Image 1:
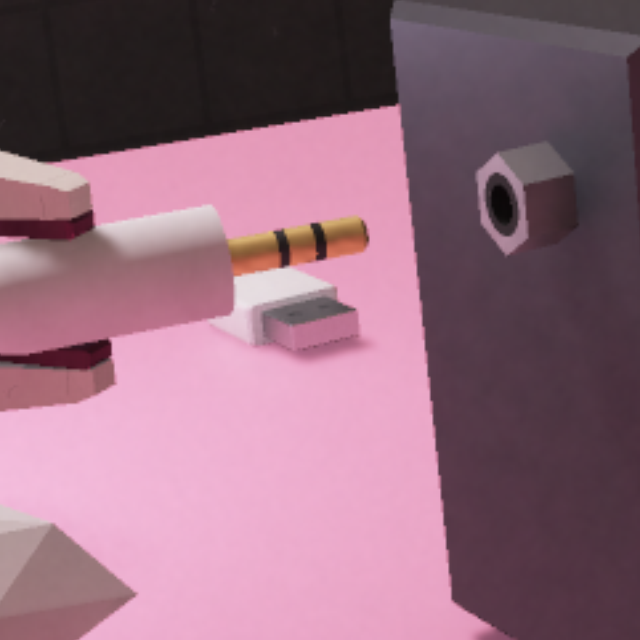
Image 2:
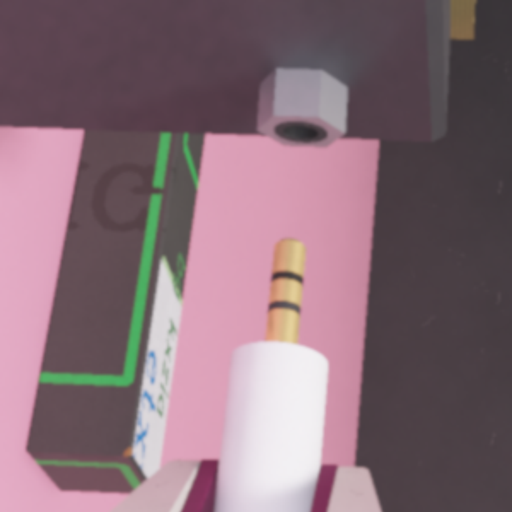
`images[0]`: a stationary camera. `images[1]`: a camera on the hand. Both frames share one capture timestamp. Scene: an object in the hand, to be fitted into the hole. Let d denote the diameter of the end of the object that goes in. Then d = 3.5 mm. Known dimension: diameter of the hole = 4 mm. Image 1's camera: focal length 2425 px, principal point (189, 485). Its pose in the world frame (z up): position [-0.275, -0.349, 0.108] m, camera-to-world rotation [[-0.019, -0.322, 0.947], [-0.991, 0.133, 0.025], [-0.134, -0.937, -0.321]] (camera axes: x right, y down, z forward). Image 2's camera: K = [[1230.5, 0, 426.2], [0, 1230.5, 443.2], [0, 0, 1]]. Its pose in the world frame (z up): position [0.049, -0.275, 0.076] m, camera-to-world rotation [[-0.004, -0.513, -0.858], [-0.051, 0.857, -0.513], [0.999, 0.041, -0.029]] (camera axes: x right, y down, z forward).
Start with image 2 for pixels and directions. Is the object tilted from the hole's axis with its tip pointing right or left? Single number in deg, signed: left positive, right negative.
-1

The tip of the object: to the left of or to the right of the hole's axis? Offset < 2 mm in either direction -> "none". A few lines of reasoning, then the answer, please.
Tip at (290, 243), hole at (300, 132)
Gap along the axis ≈ 13.6 mm
Pushed straight in, it lands at (298, 125)
Its miss has a component of 3.3 px left
Scale that way ≈ 9.0 px/mm
Offset = 3.3 / 9.0 = 0.4 mm
So: none

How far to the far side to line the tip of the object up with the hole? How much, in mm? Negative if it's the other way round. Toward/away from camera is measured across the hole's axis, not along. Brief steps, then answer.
Image 2: tip at (290, 243), hole at (300, 132)
Image 1: tip at (364, 233), hole at (501, 204)
Let g be the gap along the axis, d the offset away from image 2's camera, and s the offset to the right in image 2
s ≈ -0.4 mm
In image 2 it looks 11.9 mm out along the axis: 0.93 g + 0.38 d = 11.9
In image 1 it looks 12.9 mm out along the axis: 0.88 g - 0.44 d - 0.19 s = 12.9
Solving: g = 13.6 mm, d = -2.0 mm
So: 2.0

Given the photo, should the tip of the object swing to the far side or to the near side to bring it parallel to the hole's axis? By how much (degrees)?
near side, 10°
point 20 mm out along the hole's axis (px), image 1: (312, 249)
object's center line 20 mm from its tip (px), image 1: (156, 272)
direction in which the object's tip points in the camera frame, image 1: [0.96, -0.20, 0.17]
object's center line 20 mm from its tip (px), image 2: (274, 414)
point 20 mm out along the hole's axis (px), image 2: (290, 304)
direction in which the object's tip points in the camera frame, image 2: [0.05, -0.95, 0.32]
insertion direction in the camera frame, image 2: [0.05, -0.99, 0.15]
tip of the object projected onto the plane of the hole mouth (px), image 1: (491, 202)

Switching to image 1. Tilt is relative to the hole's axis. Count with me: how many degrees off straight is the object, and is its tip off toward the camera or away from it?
10 degrees, toward the camera.

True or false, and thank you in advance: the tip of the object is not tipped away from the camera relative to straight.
True

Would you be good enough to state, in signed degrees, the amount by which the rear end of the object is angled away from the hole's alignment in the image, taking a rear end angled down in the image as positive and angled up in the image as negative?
-3°

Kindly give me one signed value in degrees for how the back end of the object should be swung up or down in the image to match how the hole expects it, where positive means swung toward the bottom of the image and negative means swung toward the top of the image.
+3°
